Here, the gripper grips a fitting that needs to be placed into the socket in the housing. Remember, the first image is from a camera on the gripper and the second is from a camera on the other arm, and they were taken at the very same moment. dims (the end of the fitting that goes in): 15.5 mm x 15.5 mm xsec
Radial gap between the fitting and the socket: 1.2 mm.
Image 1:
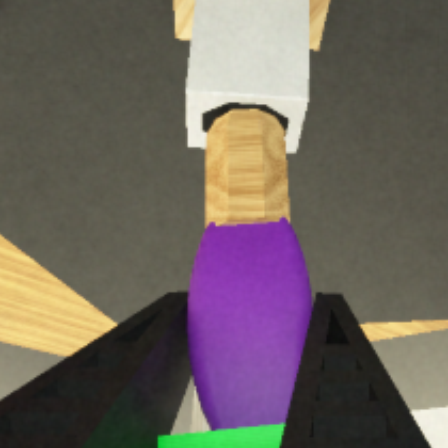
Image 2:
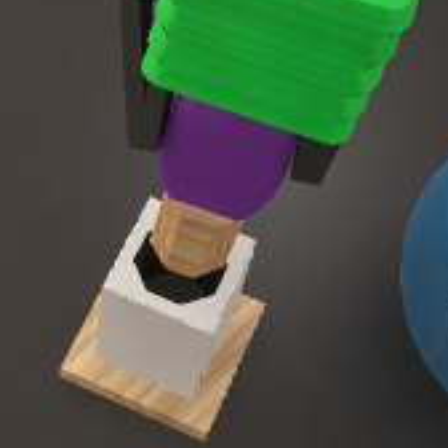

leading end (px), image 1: [246, 123]
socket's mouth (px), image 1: [245, 125]
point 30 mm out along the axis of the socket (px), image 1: [237, 263]
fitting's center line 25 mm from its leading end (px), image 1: [249, 239]
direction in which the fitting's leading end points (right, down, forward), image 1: [-0.10, -0.87, 0.49]
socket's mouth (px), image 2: [180, 262]
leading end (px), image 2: [187, 249]
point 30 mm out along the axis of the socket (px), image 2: [199, 179]
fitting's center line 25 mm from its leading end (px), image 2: [212, 183]
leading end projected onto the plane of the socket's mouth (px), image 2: [186, 252]
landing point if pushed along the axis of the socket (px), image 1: [246, 118]

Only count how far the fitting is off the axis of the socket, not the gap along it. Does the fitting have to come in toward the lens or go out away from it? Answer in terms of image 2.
in

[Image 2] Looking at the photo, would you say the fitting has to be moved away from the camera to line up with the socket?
No

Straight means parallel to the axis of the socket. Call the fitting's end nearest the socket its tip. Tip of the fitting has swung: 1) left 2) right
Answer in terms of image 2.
1

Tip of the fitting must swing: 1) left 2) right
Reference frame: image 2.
2

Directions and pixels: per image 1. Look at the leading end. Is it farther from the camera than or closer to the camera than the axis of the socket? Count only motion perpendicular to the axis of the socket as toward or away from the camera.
closer

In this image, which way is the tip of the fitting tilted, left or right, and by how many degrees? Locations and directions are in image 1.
Left, 4 degrees
